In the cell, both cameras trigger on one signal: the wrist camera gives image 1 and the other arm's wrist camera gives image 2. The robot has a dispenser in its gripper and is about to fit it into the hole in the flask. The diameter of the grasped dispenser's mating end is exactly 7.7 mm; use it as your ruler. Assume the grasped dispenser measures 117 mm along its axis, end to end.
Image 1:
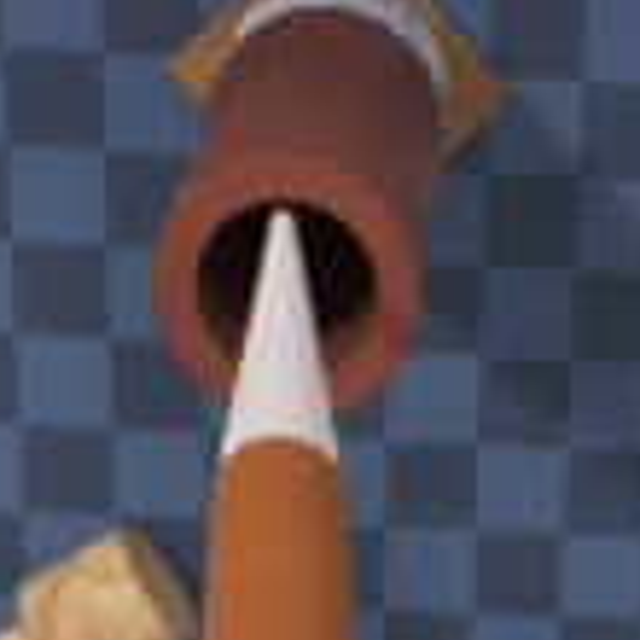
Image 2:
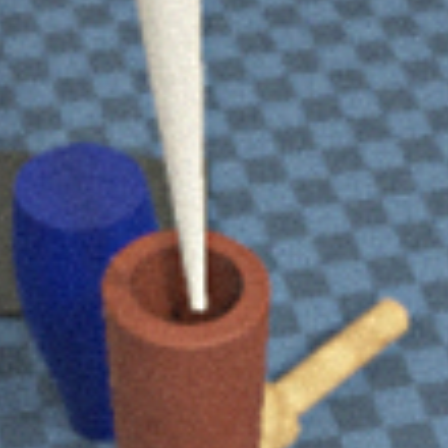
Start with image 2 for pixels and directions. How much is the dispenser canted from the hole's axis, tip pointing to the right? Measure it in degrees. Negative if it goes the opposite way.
5
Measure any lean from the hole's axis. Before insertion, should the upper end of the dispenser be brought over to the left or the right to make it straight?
right
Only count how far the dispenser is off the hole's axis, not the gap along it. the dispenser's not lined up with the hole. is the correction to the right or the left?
to the left
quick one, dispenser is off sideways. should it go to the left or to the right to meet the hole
to the left
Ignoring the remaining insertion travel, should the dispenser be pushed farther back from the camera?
Yes.
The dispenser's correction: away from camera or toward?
Away from the camera.
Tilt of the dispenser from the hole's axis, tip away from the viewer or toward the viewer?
Toward
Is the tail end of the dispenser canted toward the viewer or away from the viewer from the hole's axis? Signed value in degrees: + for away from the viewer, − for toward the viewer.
7
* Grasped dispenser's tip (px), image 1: [283, 222]
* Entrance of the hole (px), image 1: [287, 291]
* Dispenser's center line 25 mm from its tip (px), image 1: [281, 348]
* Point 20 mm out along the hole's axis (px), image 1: [271, 355]
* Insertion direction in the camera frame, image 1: [-0.10, -0.42, 0.90]
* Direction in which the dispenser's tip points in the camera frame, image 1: [-0.14, -0.54, 0.83]
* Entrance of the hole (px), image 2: [186, 283]
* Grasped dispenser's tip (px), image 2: [198, 305]
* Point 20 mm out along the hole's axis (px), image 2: [184, 139]
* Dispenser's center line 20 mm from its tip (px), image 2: [182, 146]
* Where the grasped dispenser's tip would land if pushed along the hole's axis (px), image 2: [198, 315]
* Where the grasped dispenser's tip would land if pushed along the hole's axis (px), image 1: [284, 218]
